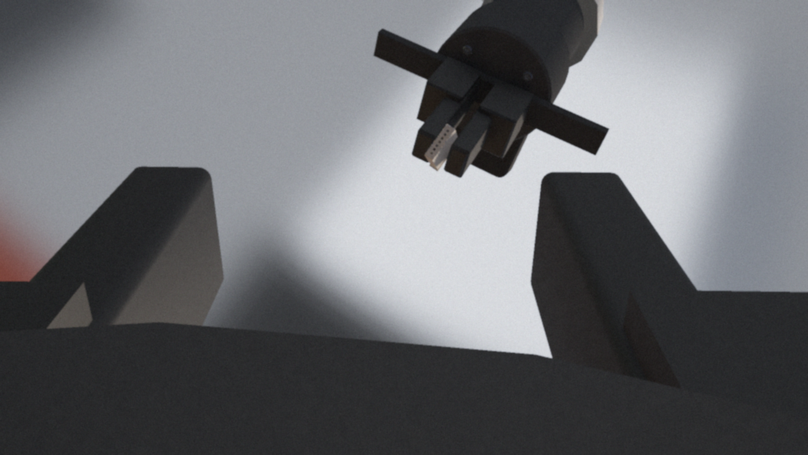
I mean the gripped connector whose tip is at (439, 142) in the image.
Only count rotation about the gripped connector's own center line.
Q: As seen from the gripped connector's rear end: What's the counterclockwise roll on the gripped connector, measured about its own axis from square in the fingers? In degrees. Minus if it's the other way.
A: 10.2
